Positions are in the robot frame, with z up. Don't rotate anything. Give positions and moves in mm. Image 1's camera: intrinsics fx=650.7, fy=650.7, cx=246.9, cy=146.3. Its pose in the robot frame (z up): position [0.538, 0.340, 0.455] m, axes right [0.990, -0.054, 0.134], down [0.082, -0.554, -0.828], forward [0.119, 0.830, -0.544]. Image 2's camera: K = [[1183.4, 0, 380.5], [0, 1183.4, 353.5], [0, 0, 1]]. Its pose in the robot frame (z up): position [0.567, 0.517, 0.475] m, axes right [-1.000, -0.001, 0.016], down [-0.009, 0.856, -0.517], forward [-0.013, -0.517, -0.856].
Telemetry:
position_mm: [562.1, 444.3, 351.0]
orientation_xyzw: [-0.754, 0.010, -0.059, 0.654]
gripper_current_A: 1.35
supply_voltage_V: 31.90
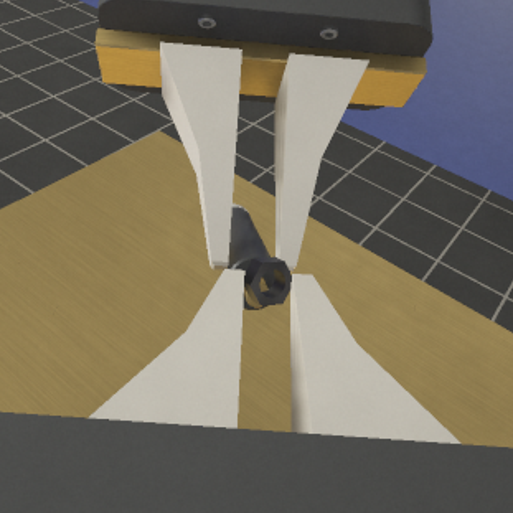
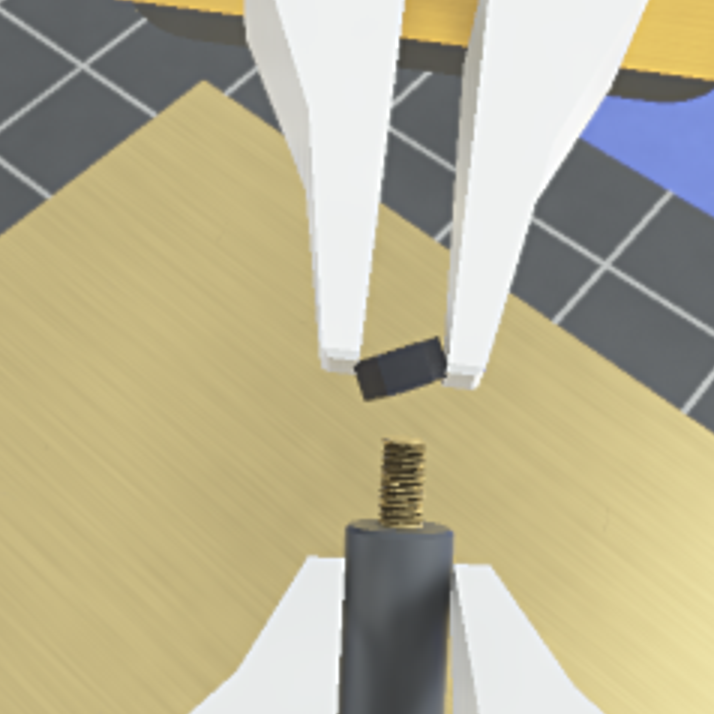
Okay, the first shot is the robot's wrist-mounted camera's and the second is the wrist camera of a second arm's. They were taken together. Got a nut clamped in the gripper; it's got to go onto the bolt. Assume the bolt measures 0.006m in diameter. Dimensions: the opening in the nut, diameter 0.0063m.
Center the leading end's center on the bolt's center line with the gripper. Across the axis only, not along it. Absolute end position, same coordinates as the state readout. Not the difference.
[562.0, 441.3, 346.0]
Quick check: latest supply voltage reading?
31.90 V
